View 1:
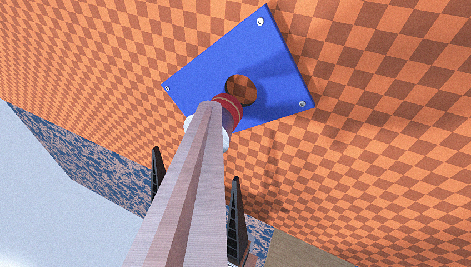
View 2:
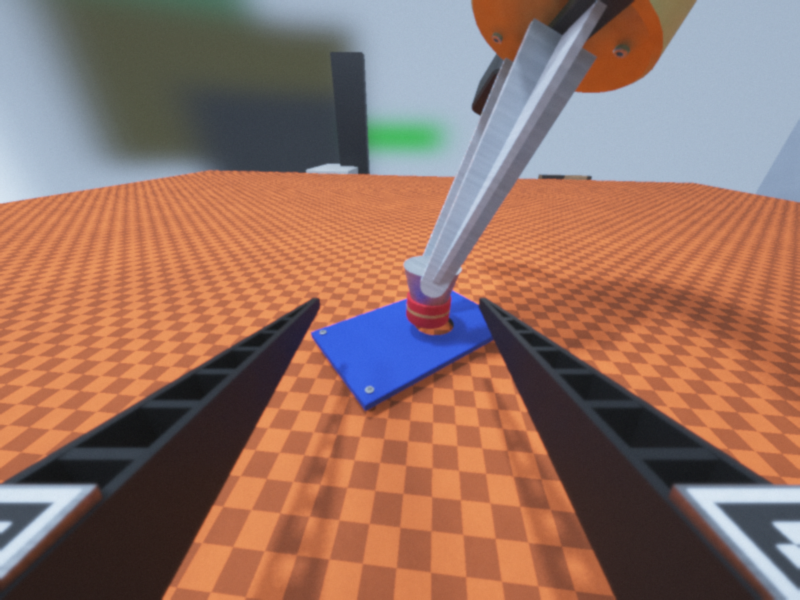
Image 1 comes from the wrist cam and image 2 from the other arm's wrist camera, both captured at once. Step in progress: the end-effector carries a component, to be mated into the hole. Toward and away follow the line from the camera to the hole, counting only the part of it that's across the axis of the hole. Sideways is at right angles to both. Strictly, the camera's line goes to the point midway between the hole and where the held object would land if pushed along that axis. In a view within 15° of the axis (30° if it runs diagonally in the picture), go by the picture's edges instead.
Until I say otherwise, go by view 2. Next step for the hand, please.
Shift the component 4 mm to the right and 10 mm further from the camera. Then push it straight in.
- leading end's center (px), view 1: [227, 108]
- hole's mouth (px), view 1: [240, 91]
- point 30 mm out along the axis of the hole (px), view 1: [220, 114]
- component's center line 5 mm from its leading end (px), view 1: [224, 112]
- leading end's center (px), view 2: [427, 317]
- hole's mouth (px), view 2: [433, 323]
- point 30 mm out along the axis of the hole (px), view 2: [437, 278]
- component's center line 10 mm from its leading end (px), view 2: [428, 301]
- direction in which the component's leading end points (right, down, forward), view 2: [-0.05, 0.88, 0.48]
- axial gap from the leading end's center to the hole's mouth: 10 mm
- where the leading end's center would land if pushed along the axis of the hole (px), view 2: [426, 332]
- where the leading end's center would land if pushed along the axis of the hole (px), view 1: [233, 101]
